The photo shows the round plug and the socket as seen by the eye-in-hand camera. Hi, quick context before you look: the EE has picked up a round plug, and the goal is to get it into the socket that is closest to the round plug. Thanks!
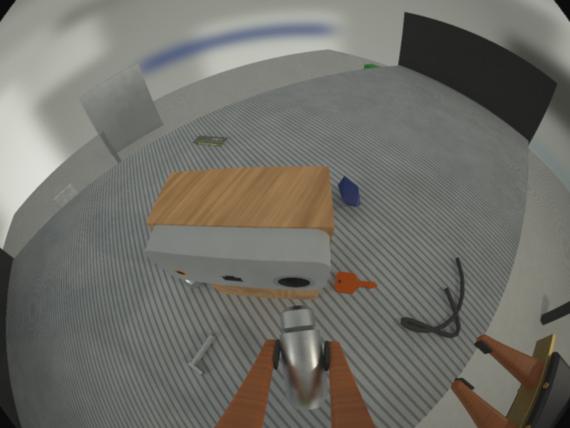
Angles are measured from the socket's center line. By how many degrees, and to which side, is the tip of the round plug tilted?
10° to the left

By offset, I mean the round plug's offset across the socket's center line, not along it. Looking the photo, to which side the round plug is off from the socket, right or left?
Right

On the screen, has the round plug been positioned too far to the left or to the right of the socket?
It has been positioned too far to the right.

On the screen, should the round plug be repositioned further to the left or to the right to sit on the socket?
It should be repositioned further to the left.
